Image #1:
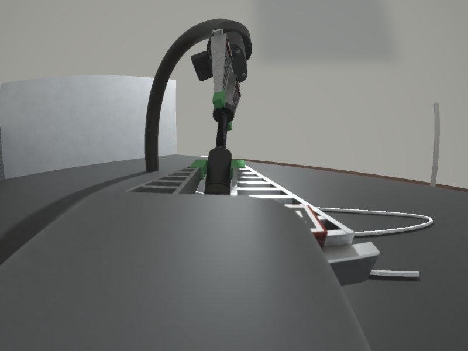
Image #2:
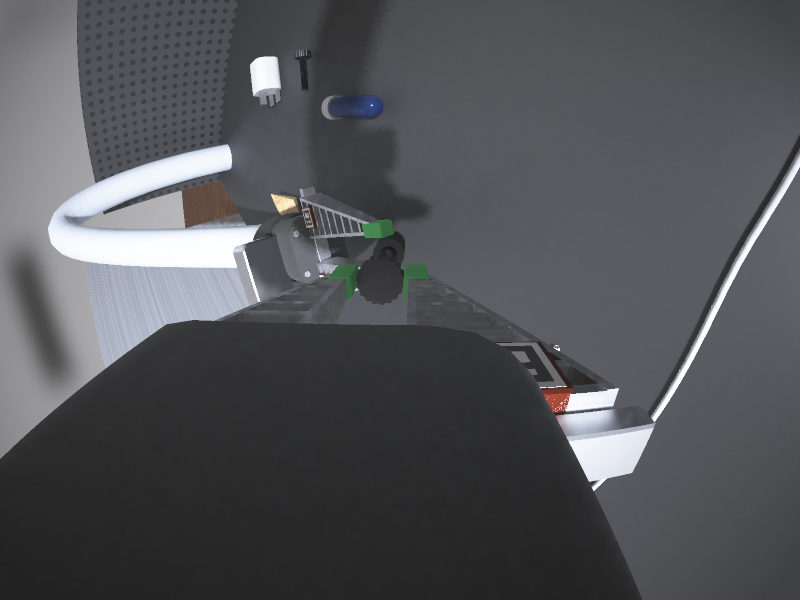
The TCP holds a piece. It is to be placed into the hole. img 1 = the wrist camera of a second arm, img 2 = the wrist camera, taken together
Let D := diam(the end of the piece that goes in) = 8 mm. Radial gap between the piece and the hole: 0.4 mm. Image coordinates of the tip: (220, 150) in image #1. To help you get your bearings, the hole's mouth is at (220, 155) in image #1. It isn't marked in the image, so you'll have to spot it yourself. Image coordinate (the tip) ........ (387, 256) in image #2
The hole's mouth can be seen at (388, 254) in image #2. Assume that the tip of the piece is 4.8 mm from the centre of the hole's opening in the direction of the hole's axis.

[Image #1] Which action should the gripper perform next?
It's lined up and straight, so push it straight in.
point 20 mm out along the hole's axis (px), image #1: (221, 135)
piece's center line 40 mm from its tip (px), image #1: (223, 115)
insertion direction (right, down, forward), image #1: [-0.02, 0.83, -0.56]
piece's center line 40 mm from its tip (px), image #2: (381, 276)
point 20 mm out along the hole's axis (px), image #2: (385, 262)
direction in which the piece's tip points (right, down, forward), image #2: [0.03, -0.33, 0.94]
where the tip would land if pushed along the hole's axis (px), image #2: (388, 254)
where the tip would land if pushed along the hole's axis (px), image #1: (220, 155)

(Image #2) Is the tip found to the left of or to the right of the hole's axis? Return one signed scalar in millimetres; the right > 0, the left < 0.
0.0

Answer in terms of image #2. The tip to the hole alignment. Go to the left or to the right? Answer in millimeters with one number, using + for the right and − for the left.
0.0
